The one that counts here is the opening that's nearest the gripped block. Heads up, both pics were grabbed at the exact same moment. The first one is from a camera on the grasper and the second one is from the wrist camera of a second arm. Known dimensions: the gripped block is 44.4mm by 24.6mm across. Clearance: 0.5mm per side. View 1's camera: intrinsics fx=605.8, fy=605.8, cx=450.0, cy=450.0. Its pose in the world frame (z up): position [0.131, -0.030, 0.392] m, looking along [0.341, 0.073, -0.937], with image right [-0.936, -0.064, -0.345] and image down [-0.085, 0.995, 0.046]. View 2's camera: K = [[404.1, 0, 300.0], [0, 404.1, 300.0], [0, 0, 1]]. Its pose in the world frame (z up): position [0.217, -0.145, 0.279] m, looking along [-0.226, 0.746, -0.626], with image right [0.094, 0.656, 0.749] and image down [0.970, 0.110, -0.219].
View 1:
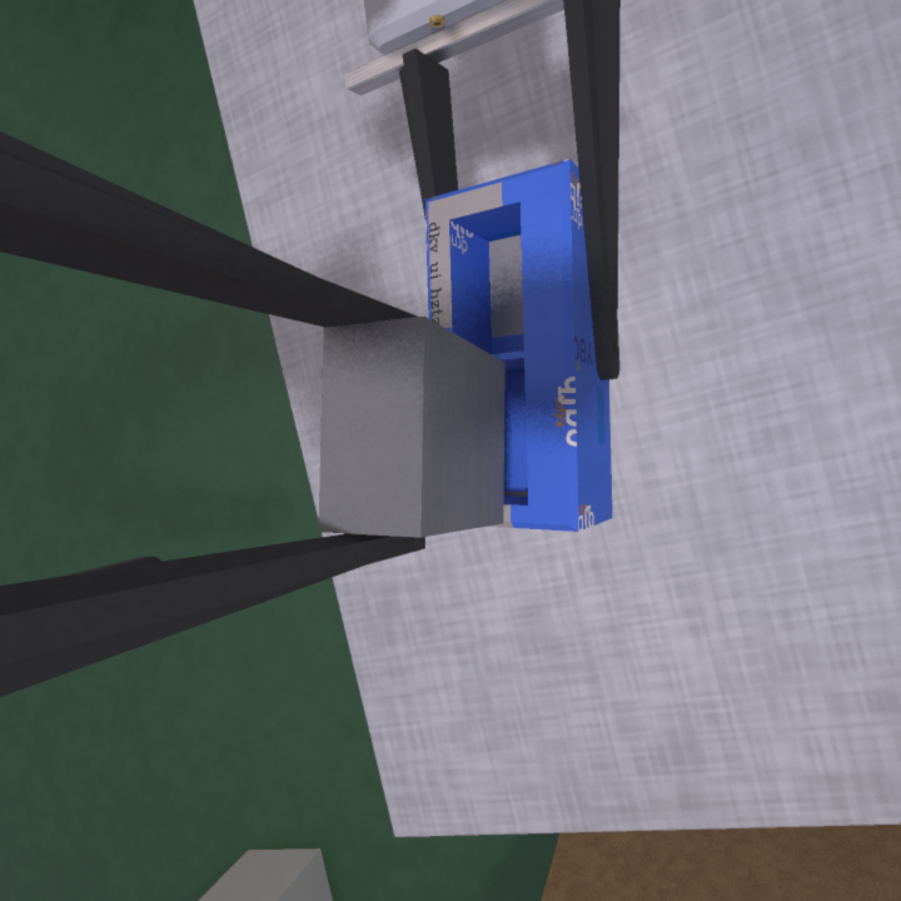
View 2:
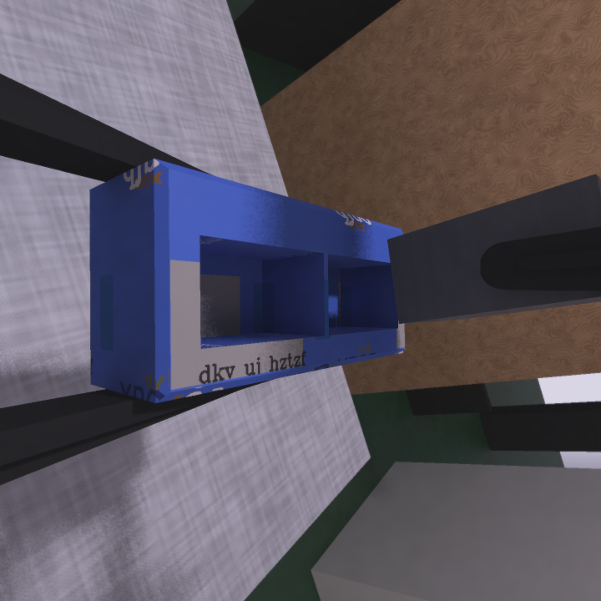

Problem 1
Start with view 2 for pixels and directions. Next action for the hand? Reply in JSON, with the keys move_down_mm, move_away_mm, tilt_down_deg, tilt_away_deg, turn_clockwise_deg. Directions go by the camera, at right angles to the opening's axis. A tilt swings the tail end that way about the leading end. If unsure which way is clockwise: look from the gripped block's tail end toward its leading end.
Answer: {"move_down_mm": 3.2, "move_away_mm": -3.1, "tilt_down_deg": 8, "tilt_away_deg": 4, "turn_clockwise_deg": 0}
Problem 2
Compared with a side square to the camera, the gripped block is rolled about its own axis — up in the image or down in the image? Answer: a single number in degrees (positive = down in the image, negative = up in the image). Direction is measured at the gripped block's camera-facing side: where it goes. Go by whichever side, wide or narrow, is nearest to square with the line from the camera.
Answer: -7
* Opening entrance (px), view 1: [489, 432]
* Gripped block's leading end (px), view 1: [463, 443]
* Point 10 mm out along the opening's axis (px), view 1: [473, 433]
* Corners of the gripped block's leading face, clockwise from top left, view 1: [425, 368], [504, 362], [503, 523], [422, 520]
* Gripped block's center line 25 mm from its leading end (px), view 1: [423, 436]
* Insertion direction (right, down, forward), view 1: [0.53, -0.03, 0.85]
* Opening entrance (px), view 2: [367, 295]
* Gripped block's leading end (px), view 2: [431, 283]
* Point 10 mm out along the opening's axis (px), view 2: [392, 294]
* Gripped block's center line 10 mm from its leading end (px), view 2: [460, 277]
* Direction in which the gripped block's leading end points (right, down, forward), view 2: [-0.69, 0.16, 0.71]
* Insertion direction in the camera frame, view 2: [-0.75, 0.02, 0.66]
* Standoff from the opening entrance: 22.3 mm
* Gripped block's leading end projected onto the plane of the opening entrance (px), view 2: [371, 286]
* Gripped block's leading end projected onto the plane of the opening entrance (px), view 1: [499, 442]
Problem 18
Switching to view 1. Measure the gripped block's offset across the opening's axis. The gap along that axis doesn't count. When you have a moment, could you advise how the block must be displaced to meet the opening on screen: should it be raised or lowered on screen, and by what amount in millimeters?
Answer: Raised, 2.9 mm
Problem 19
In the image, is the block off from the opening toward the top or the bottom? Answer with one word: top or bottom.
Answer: bottom
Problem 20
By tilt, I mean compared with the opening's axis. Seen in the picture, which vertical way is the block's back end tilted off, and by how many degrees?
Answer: Up, 5°
